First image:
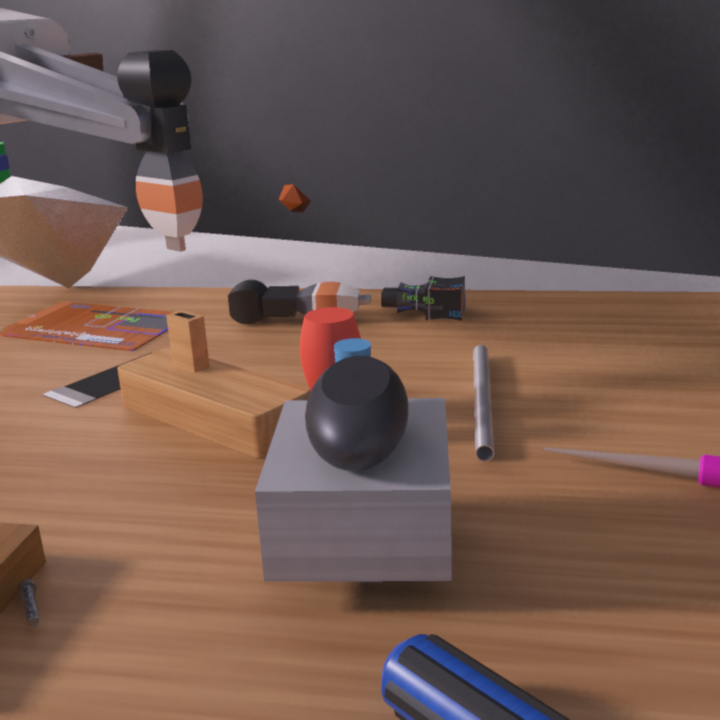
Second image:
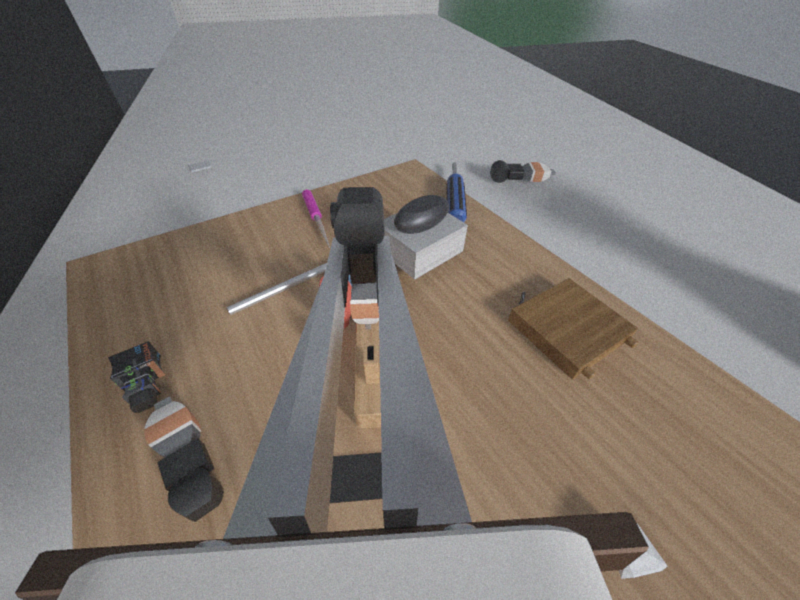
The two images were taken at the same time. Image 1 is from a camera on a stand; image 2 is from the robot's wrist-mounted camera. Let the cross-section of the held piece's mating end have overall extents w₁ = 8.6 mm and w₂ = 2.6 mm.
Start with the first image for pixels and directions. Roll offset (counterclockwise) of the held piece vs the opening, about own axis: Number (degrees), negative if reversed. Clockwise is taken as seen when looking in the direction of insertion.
0

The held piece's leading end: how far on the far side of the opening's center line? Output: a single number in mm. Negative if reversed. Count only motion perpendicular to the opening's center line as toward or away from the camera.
0

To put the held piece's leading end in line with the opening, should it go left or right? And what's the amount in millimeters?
0 mm

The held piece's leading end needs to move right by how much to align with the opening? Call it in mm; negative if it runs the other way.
0
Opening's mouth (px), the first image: (185, 315)
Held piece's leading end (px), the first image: (176, 249)
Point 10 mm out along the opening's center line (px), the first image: (181, 290)
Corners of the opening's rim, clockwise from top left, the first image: (173, 314), (180, 312), (197, 316), (189, 319)
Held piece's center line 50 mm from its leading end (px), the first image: (158, 112)
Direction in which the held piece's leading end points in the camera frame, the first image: [0.05, 0.93, 0.37]
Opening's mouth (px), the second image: (370, 352)
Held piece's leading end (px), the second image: (368, 323)
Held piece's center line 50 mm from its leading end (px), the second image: (361, 242)
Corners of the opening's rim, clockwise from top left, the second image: (367, 345), (373, 345), (374, 360), (367, 360)
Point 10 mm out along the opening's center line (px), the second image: (369, 342)
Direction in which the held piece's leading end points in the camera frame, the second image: [-0.02, 0.68, 0.73]
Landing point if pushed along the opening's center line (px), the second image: (370, 353)
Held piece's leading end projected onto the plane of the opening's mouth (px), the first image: (184, 315)

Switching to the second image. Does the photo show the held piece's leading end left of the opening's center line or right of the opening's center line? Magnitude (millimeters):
0 mm

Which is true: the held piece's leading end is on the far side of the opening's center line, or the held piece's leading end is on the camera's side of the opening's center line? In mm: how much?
0 mm
